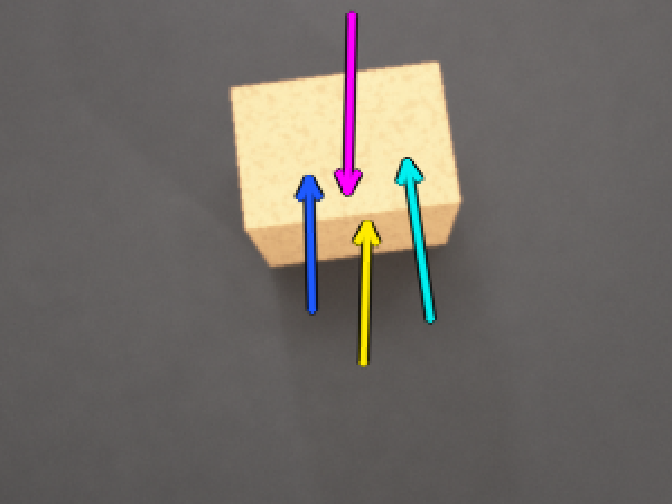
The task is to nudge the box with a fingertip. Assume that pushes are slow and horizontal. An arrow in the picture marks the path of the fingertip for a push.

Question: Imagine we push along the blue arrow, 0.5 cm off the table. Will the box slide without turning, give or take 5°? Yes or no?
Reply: No

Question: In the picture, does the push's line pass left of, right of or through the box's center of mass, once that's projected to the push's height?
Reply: Left of it

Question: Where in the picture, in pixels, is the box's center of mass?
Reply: (347, 172)

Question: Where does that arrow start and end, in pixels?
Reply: From (312, 310) to (308, 179)
